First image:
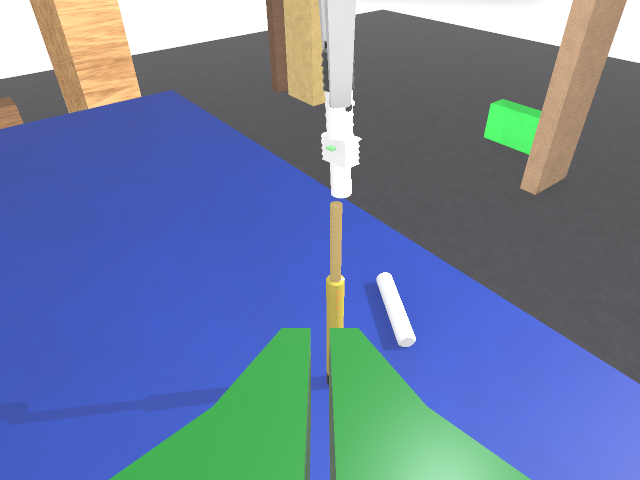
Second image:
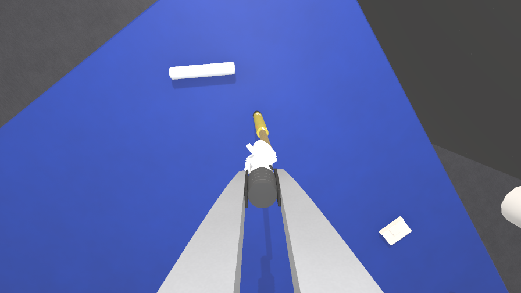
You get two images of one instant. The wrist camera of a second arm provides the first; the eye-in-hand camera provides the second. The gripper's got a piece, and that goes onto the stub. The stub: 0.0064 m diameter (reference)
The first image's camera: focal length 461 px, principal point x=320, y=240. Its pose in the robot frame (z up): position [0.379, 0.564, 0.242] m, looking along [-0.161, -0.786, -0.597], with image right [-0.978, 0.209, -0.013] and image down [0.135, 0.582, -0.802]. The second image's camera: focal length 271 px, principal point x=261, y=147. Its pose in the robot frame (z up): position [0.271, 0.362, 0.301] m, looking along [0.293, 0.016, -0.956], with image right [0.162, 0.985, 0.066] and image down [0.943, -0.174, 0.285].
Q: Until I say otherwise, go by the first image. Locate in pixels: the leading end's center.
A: x=341, y=193
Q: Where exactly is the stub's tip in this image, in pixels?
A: x=336, y=204
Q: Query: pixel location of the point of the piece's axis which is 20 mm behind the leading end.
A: x=340, y=157
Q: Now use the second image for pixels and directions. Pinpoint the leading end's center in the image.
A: x=260, y=147
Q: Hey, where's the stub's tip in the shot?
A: x=267, y=149
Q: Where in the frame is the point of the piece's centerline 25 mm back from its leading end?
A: x=260, y=159
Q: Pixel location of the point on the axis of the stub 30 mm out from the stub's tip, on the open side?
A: x=272, y=164
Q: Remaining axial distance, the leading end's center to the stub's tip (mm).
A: 2.9 mm
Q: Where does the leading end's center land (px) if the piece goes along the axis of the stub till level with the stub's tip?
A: x=260, y=145
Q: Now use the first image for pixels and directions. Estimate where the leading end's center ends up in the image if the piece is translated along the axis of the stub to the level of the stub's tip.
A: x=341, y=198
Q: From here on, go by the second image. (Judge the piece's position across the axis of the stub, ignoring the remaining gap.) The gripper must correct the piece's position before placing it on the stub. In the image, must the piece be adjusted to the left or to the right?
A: To the right
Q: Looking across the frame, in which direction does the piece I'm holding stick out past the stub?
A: To the left.
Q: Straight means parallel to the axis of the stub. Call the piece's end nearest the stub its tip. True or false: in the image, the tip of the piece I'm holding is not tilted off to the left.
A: True
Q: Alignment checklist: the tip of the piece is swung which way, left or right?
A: right
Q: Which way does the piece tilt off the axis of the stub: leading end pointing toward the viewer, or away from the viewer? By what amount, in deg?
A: 1 deg toward
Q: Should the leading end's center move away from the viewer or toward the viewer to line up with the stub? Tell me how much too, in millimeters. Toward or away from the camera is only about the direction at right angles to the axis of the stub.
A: 4.3 mm away
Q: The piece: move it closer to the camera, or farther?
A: Farther
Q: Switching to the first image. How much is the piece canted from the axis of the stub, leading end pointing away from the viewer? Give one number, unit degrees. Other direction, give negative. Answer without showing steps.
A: -3
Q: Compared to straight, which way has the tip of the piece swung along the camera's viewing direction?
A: Toward the camera
